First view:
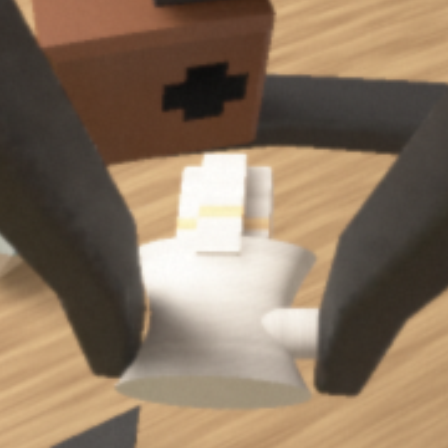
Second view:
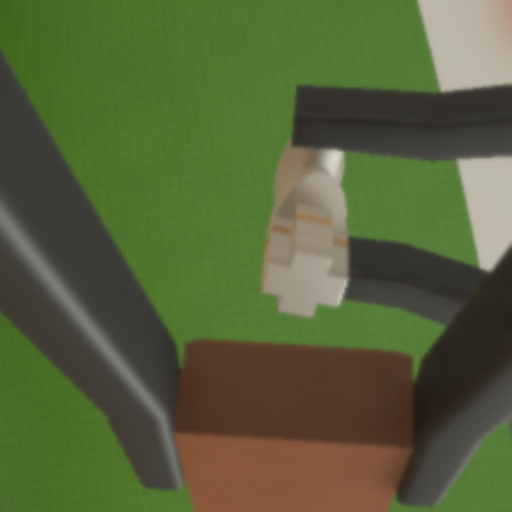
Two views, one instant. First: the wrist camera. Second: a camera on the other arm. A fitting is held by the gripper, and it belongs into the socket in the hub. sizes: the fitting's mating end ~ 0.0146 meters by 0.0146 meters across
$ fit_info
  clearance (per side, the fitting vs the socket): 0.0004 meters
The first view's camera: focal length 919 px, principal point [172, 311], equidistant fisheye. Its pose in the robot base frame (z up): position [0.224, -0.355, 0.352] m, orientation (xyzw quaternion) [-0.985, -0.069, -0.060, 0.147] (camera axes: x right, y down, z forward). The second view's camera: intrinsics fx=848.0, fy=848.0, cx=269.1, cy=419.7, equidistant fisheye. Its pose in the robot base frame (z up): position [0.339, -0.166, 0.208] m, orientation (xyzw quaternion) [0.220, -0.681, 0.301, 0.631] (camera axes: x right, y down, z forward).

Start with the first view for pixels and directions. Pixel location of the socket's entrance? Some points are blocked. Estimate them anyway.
[205, 92]

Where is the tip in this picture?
[229, 178]

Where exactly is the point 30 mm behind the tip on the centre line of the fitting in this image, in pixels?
[216, 340]

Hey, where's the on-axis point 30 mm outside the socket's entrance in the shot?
[249, 234]

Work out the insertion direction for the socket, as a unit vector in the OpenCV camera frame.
[-0.22, -0.88, 0.42]

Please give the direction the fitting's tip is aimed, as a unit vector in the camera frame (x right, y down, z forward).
[0.10, -0.90, 0.43]

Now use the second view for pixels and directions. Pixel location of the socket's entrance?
[308, 373]

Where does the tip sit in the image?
[304, 285]

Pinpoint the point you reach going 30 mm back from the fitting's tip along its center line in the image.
[307, 197]

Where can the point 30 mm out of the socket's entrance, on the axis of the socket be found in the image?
[315, 232]

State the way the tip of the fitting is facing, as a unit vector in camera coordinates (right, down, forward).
[-0.06, 0.73, -0.68]

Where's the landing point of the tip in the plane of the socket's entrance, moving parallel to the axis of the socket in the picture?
[298, 372]

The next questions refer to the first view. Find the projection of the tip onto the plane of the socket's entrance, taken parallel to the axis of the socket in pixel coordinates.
[204, 98]

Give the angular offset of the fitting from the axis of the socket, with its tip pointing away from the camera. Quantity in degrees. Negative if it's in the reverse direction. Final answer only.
+4

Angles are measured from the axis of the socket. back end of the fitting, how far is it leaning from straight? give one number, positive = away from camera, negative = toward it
-4°

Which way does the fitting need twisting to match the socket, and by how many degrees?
Clockwise, 11°

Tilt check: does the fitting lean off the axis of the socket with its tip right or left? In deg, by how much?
right, 18°

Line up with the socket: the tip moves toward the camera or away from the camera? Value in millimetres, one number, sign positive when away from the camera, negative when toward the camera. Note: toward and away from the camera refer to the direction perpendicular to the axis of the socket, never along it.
-1.6

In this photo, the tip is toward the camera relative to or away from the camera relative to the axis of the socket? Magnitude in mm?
away, 1.6 mm

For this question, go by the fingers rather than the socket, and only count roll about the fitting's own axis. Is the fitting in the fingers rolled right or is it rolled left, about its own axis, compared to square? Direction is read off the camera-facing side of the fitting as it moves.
left
